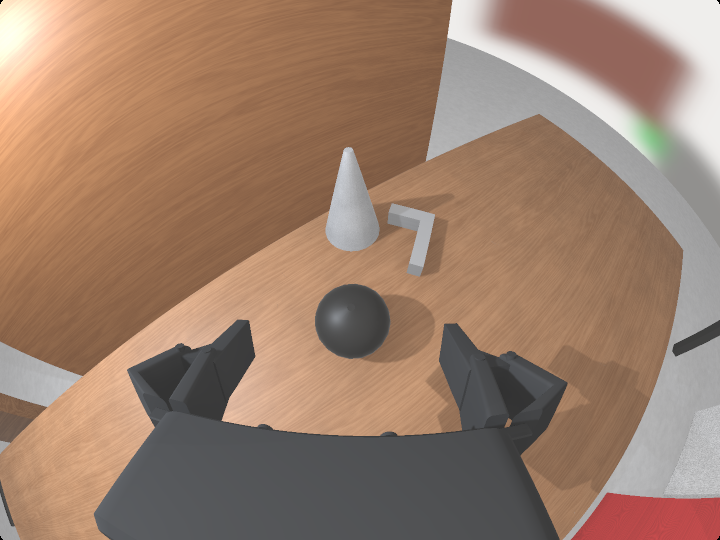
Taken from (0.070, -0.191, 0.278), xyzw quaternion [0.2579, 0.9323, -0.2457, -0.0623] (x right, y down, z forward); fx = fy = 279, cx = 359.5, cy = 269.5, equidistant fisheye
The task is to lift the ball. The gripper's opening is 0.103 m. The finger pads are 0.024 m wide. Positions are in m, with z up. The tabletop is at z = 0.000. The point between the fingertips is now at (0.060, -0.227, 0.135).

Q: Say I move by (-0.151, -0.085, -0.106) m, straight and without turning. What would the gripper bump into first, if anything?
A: Nothing

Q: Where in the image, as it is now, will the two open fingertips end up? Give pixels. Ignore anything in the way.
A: (385, 233) and (471, 235)

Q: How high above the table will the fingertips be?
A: 0.029 m
